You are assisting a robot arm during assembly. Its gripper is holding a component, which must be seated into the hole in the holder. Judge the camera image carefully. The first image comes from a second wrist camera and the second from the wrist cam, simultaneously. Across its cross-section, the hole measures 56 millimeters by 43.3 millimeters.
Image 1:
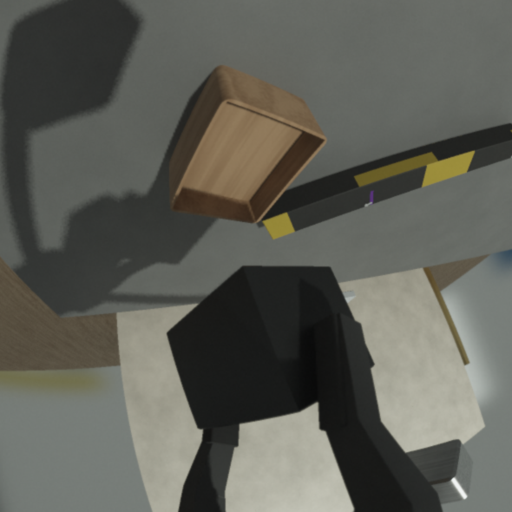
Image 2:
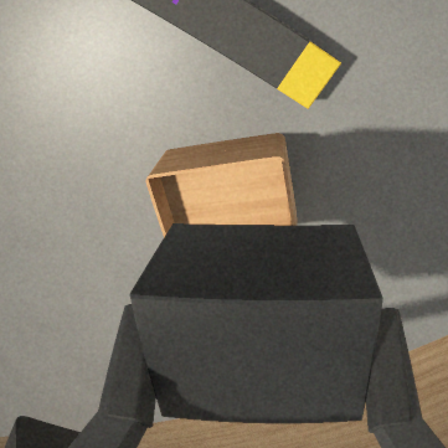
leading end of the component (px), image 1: (243, 301)
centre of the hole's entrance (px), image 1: (244, 174)
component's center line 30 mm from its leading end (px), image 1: (273, 378)
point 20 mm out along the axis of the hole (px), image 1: (253, 211)
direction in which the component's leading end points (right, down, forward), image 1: [-0.37, -0.86, 0.36]
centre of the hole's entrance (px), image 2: (223, 215)
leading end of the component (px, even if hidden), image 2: (263, 283)
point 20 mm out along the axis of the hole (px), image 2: (216, 242)
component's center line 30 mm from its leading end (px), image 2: (259, 345)
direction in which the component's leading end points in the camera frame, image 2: [-0.02, -0.30, 0.96]
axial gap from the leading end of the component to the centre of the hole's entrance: 46.7 mm
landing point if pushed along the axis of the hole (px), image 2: (268, 210)
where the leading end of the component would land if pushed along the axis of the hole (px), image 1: (223, 203)

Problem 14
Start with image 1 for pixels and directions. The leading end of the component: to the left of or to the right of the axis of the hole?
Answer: left

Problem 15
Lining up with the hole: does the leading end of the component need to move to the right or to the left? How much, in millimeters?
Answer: right, 11.0 mm

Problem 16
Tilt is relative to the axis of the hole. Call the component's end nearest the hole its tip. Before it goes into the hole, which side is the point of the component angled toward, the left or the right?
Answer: It's angled toward the left.

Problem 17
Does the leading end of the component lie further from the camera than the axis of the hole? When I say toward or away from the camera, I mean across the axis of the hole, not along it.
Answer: yes

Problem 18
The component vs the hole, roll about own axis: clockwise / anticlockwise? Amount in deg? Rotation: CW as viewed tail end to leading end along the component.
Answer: clockwise, 9°

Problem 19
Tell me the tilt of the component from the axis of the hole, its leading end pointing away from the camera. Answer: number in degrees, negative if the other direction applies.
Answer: -5
